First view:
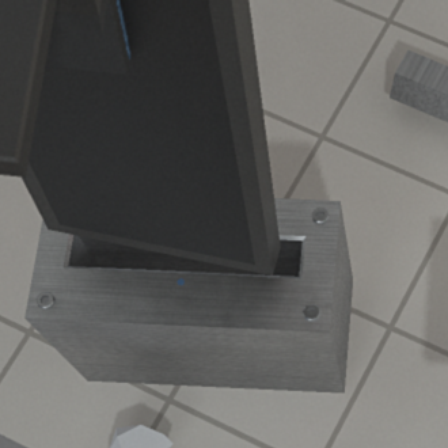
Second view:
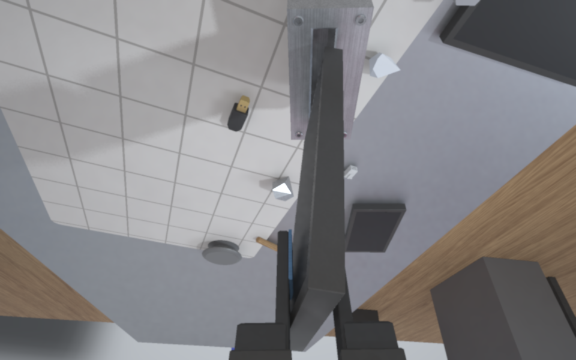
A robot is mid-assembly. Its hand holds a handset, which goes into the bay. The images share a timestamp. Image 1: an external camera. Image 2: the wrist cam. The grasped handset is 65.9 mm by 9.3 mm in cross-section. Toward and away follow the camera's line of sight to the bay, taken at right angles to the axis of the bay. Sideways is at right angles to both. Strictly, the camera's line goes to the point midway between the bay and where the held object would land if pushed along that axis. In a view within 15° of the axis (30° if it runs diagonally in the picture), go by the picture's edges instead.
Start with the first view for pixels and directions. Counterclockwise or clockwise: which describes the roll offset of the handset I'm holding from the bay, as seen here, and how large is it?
Clockwise, 9°.

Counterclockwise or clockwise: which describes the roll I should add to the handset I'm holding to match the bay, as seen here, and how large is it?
Counterclockwise, 9°.

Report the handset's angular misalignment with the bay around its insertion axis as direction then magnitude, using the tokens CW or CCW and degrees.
CW 9

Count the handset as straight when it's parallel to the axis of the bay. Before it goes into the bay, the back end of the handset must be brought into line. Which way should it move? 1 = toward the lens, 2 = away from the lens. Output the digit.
1

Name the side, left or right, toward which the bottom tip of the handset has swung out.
left

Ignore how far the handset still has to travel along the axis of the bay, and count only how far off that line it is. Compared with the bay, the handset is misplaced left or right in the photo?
Left

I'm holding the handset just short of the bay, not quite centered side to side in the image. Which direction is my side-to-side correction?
Rightward.

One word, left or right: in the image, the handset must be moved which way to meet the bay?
right

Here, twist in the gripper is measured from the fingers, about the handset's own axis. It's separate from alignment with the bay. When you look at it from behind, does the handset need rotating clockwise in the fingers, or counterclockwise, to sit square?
counterclockwise

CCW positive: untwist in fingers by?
+9°

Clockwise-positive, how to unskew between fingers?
-9°

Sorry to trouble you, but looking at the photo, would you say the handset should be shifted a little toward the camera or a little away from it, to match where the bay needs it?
toward

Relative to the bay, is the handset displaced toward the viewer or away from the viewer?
Away from the viewer
